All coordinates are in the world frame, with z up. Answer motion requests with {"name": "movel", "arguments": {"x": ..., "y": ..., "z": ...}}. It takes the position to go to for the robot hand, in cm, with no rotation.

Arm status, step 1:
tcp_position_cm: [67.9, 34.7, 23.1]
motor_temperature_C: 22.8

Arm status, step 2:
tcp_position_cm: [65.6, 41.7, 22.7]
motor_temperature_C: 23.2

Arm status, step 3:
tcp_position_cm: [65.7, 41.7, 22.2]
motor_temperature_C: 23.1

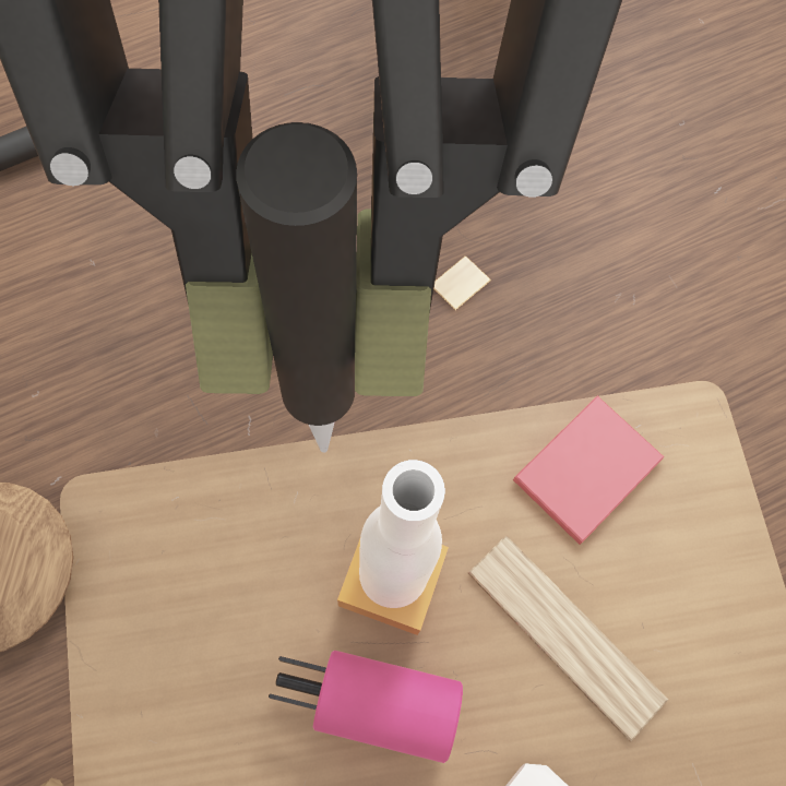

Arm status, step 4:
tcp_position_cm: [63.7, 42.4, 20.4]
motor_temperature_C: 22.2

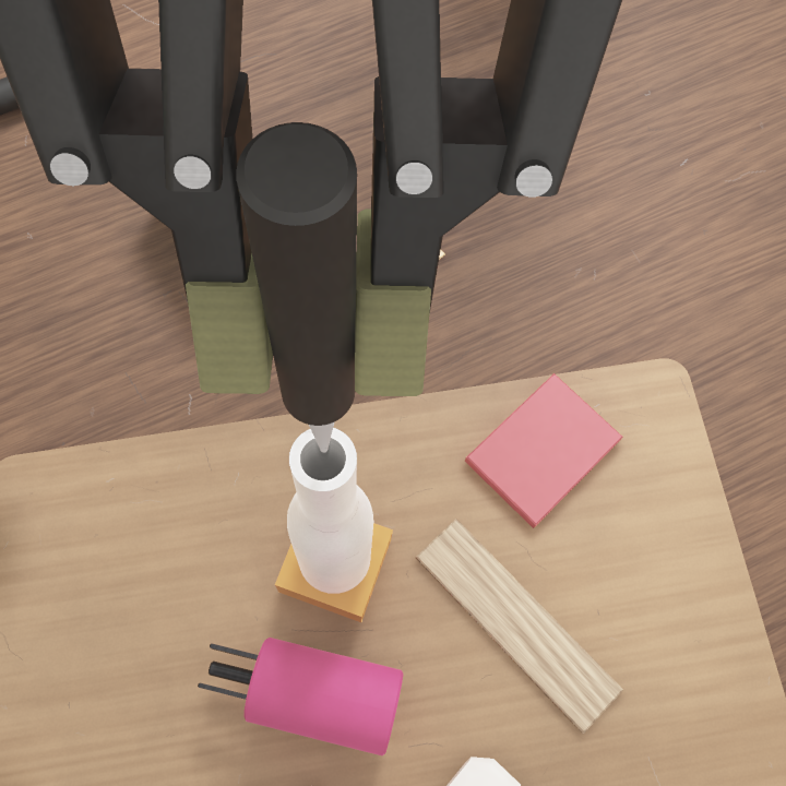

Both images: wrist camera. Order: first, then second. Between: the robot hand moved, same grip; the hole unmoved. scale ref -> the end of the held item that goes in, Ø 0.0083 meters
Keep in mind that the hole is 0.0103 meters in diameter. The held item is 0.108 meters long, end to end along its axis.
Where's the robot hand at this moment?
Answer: [63.7, 42.4, 20.4]
